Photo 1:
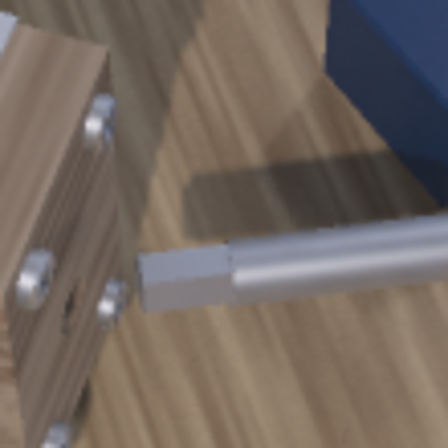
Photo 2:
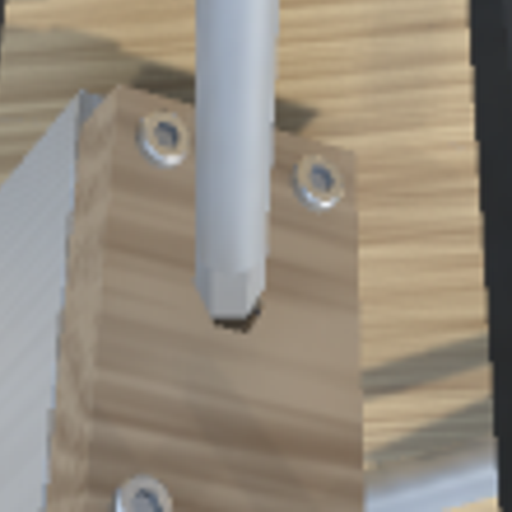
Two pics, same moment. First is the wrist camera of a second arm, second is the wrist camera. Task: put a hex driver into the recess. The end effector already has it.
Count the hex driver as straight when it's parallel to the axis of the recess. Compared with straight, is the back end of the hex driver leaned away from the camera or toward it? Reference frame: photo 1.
Away from the camera
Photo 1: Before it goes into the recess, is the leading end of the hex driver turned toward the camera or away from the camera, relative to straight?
toward
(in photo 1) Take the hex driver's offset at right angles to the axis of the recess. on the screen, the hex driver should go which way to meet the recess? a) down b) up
a
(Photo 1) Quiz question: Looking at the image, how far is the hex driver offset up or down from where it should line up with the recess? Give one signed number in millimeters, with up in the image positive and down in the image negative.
+4.2 mm
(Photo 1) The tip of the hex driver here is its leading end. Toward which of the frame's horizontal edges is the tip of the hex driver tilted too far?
Toward the bottom edge
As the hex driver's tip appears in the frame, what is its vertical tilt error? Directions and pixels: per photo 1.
Tip tilted down
